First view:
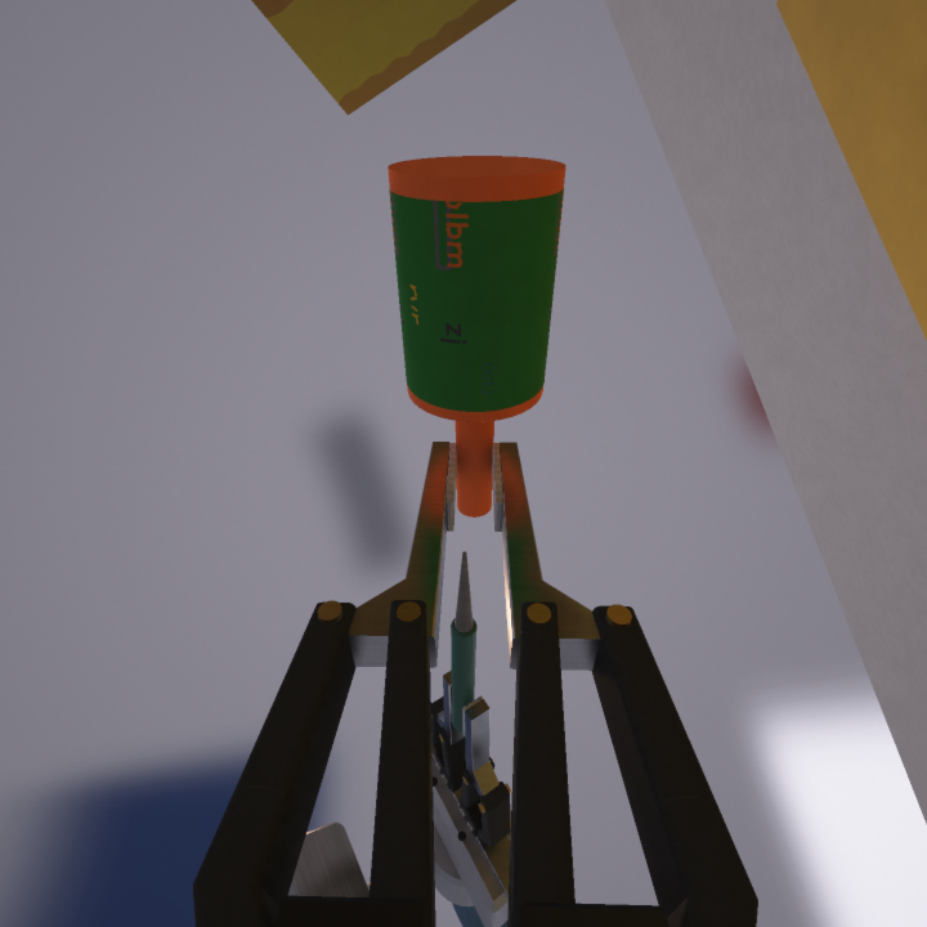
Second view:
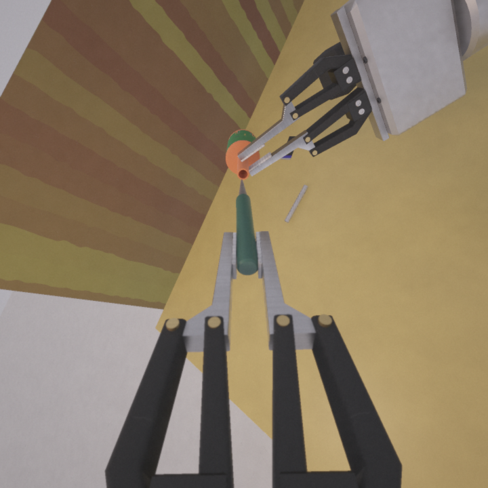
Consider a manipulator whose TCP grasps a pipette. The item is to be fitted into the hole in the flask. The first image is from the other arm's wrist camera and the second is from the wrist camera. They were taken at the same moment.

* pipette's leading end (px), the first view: (464, 553)
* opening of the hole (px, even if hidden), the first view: (474, 506)
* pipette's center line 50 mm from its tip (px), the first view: (463, 637)
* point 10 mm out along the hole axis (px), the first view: (474, 527)
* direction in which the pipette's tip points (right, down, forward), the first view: [0.01, -0.82, -0.58]
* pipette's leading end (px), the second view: (241, 180)
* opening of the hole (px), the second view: (243, 174)
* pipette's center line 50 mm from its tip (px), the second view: (243, 205)
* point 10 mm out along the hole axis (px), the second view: (243, 178)
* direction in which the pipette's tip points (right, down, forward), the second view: [-0.03, -0.56, 0.82]
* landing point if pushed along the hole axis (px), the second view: (241, 170)
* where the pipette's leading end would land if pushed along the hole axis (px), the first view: (464, 507)
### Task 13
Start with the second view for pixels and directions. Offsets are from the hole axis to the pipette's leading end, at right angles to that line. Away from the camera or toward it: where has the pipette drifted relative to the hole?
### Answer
Toward it
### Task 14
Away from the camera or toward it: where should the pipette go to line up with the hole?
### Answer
Away from it
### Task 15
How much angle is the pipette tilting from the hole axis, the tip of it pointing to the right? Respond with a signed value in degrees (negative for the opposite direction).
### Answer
-1
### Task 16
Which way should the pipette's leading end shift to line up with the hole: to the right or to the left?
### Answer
right
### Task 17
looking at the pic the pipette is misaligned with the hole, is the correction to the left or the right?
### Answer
to the right
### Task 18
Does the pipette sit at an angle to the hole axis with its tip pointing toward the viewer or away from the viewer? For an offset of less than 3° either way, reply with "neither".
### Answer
neither
